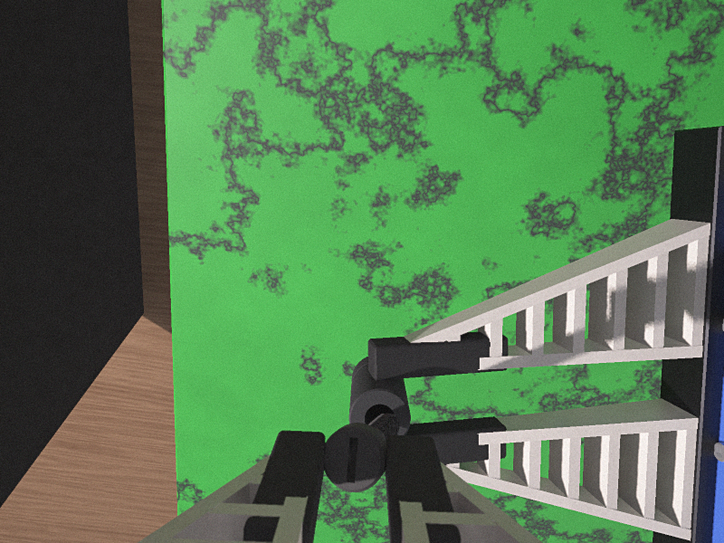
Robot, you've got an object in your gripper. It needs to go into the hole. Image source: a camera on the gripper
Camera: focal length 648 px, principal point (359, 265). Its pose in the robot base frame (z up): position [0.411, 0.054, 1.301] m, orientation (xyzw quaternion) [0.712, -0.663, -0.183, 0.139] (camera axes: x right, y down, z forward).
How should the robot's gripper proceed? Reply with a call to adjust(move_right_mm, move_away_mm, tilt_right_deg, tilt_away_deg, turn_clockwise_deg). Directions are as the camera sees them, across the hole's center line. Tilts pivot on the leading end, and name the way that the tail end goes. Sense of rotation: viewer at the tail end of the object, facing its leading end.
adjust(-1.6, -0.7, 11, 13, 0)

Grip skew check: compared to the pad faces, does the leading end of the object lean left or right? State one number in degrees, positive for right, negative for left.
+12

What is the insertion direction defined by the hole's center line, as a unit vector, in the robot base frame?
[-0.32, 0.04, -0.94]

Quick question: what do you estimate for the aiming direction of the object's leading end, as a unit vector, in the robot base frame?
[-0.49, -0.18, -0.86]
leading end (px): (387, 425)
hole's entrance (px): (379, 418)
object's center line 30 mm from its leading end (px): (359, 453)
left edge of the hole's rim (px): (364, 420)
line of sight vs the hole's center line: 21°
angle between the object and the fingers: 16°
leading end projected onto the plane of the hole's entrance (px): (386, 421)
